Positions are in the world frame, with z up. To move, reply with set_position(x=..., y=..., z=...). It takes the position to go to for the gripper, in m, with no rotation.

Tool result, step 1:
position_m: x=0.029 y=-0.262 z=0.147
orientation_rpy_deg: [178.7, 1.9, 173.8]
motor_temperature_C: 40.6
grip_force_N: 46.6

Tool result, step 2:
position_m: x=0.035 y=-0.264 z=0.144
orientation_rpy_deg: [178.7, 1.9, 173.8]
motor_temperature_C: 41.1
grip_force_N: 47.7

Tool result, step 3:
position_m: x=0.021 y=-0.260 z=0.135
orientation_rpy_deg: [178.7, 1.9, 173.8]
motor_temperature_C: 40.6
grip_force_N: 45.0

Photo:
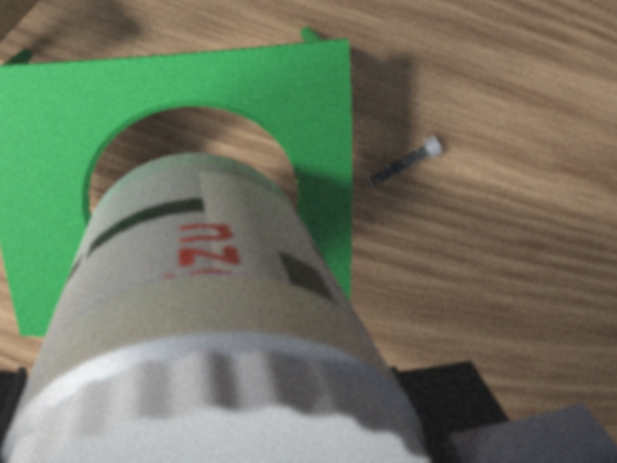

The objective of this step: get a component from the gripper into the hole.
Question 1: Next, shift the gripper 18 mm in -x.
set_position(x=0.003, y=-0.260, z=0.135)
